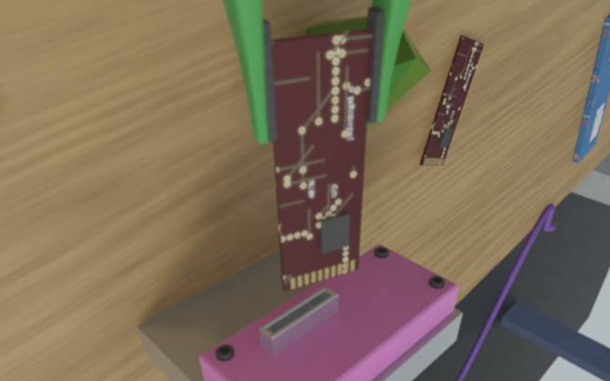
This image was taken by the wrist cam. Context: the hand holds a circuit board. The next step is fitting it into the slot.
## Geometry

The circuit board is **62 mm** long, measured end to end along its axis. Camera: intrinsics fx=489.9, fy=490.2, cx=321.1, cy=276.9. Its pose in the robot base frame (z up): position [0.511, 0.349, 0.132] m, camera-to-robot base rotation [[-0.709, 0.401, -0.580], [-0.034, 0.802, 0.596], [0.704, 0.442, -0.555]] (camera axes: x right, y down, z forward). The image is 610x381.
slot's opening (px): (300, 310)
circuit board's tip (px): (321, 279)
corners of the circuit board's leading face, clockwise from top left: (282, 288), (355, 266), (358, 269), (284, 292)
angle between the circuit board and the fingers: 0.0°
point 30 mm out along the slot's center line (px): (297, 224)
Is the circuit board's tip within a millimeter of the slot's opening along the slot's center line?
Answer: no
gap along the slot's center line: 14 mm
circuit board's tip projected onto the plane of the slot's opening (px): (321, 317)
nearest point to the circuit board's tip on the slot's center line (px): (299, 272)
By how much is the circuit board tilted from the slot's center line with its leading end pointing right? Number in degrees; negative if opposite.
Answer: 0.0
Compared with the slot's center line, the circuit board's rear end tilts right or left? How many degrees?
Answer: 0.0°
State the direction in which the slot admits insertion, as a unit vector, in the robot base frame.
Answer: [-0.05, 1.00, 0.00]
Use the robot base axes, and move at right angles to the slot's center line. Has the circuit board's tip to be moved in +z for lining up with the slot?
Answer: no
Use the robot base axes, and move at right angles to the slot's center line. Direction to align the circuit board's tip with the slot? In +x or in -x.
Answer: +x
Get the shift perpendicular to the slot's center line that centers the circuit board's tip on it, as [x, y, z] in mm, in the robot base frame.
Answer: [2.3, 0.1, -6.6]
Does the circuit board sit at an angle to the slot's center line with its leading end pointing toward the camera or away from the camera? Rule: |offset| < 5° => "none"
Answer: none
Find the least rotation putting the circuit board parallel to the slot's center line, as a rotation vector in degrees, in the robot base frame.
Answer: [0, 0, 0]
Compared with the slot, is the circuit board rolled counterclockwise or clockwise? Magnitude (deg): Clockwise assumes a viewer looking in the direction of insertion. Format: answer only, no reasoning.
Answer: clockwise, 19.1°
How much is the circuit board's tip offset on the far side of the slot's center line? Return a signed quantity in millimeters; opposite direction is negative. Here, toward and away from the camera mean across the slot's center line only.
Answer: -3
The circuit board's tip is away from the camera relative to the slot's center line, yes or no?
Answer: no
